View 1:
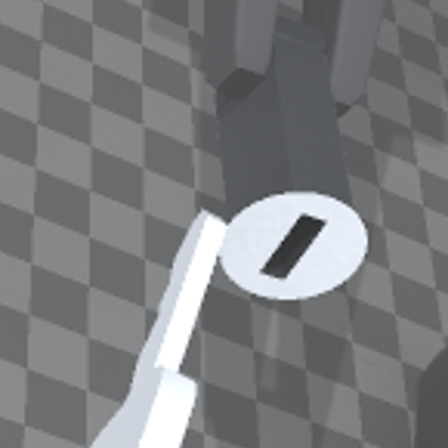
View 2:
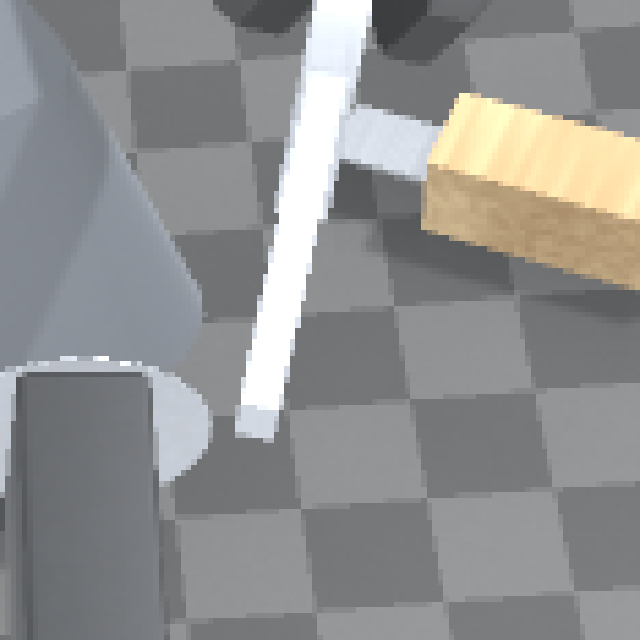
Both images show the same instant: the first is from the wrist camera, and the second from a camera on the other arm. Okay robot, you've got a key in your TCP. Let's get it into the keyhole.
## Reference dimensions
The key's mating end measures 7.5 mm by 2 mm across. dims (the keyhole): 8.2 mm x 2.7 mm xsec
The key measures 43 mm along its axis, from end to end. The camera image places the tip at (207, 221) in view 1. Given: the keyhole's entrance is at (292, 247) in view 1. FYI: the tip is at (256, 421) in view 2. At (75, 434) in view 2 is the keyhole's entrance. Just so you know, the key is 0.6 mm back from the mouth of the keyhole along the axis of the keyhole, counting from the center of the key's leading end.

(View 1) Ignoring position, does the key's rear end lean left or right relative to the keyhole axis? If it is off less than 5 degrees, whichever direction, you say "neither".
Left
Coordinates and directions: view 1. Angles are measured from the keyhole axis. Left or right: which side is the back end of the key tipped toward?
Left
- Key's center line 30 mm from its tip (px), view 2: (336, 42)
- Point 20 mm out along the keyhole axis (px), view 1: (315, 407)
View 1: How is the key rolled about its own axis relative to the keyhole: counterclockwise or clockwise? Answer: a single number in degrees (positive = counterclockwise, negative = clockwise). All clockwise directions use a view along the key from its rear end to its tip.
0.6
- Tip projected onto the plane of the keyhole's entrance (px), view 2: (257, 431)
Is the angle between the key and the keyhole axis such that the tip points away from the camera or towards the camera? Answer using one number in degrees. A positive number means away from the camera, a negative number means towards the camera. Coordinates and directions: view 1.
-1.2
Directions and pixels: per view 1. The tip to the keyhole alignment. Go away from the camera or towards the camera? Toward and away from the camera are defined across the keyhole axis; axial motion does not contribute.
Away
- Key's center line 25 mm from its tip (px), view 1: (134, 429)
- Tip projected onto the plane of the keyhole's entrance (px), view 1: (206, 216)
